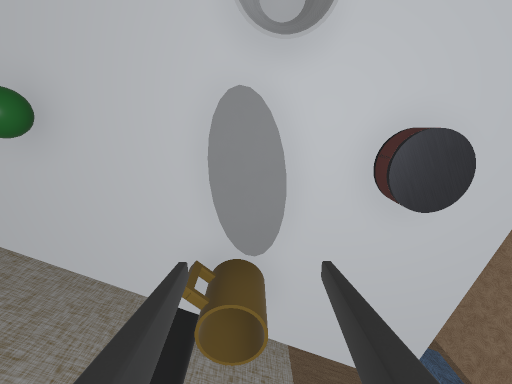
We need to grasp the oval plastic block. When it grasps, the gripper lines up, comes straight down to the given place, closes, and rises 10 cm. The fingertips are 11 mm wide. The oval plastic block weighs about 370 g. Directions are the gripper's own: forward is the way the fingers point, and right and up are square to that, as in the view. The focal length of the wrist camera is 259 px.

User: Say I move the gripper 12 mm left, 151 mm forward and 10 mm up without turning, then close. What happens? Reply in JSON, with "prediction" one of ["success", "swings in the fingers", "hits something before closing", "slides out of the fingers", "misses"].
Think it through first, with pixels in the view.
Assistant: Open fingertips: (211, 184) and (275, 183)
Their height above the table: 18 mm
Way in: a finger hits the oval plastic block at (276, 193).
Answer: {"prediction": "hits something before closing"}

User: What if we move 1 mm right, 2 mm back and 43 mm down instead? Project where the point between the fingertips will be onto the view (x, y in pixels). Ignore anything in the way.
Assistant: (257, 344)
